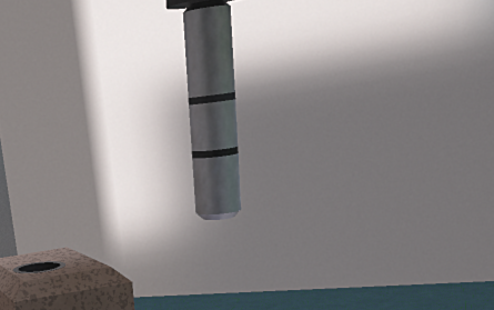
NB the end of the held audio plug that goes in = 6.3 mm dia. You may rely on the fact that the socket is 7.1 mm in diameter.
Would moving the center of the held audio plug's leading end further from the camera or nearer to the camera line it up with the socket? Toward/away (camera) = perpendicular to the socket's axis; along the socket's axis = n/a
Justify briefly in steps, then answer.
Leading end at (218, 217), socket at (39, 267)
Gap along the axis ≈ 7.2 mm
Pushed straight in, it lands at (221, 265)
Its miss has a component of 14.2 px nearer to the camera
Scale that way ≈ 1.33 px/mm
Offset = 14.2 / 1.33 = 10.7 mm
Answer: further
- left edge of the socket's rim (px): (18, 269)
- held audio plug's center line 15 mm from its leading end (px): (212, 112)
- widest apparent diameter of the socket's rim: 42 px
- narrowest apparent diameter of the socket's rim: 8 px
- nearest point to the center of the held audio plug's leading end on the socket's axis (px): (34, 225)
